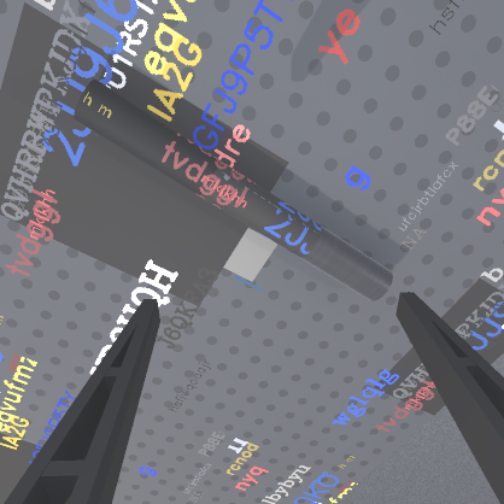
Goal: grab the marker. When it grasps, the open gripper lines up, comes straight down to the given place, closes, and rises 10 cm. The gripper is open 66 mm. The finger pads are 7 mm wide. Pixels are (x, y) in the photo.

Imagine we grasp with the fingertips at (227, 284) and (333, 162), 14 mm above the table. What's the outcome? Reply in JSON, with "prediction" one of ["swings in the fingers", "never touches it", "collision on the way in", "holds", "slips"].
{"prediction": "slips"}
